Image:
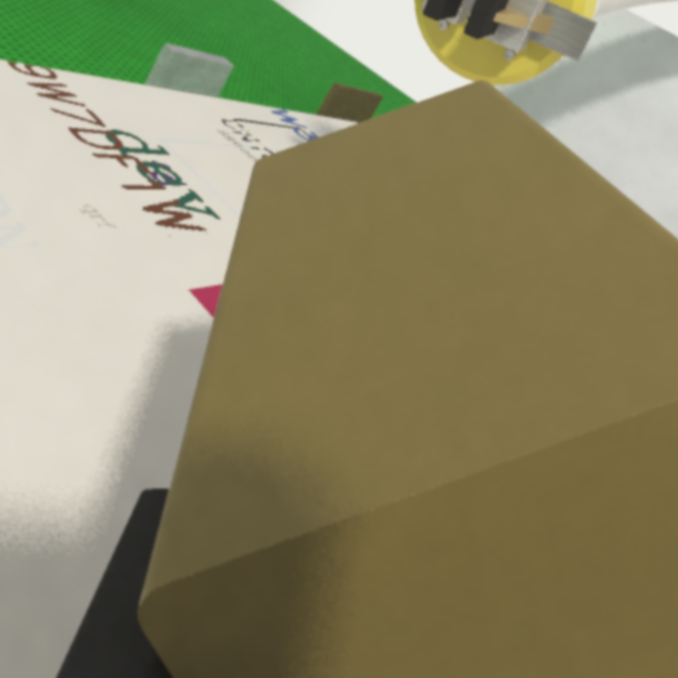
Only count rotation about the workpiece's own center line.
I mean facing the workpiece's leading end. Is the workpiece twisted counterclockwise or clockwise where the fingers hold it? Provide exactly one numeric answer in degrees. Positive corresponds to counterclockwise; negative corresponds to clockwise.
-18
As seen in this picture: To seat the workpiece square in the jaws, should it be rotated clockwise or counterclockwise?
Clockwise
